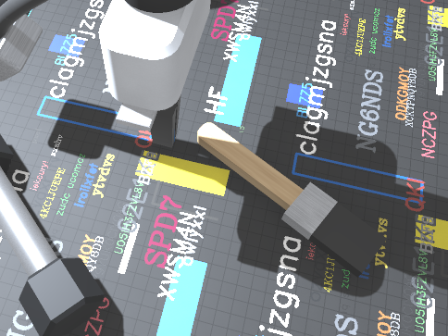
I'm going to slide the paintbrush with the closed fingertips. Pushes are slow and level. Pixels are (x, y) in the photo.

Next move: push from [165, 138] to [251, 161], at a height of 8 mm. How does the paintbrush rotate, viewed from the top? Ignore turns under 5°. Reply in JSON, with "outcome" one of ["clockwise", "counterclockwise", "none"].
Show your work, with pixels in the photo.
In the photo, it goes mostly right.
The center of mass is at [293, 199].
The push's line passes above the center of mass.
Pushing right, above the center of mass, turns it clockwise.
Answer: {"outcome": "clockwise"}
